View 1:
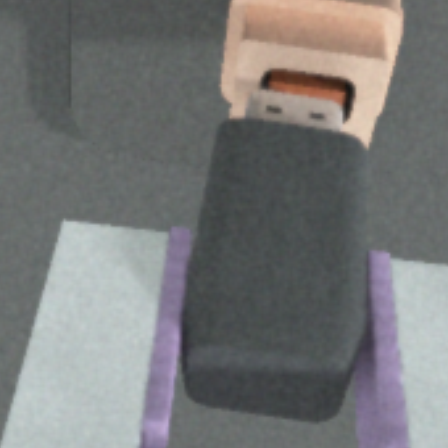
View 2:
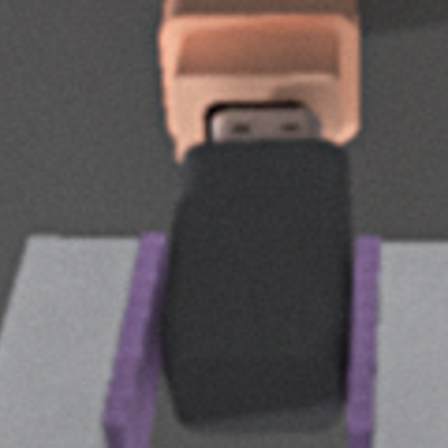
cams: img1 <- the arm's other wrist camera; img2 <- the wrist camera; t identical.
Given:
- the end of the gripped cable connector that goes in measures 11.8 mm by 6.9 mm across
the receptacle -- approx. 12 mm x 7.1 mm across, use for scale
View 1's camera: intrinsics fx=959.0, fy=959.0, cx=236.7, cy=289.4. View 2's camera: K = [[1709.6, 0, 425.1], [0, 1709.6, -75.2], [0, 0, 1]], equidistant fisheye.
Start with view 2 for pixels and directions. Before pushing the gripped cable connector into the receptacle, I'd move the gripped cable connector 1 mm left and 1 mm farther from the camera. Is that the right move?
Yes. It's already straight, so go ahead.

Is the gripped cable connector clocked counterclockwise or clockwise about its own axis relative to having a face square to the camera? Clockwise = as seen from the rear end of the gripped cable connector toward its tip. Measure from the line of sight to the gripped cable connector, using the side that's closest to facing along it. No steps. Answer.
Counterclockwise
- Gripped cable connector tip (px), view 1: [292, 117]
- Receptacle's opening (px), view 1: [306, 97]
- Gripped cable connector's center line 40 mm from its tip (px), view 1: [267, 363]
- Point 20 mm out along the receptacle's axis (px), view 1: [300, 195]
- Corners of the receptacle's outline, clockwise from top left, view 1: [262, 65], [359, 79], [348, 128], [255, 114]
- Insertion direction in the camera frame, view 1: [0.09, -0.68, 0.73]
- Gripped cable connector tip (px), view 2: [268, 135]
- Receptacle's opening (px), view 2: [257, 127]
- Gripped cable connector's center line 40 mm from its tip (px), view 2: [257, 377]
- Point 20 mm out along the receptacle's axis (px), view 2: [249, 239]
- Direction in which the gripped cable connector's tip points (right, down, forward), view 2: [-0.05, -0.43, 0.90]
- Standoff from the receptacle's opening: 3 mm
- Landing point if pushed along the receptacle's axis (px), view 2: [269, 119]
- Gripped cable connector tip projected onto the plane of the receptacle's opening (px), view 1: [294, 103]

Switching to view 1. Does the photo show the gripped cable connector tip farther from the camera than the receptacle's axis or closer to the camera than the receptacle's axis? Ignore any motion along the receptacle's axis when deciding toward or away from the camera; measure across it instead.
Farther
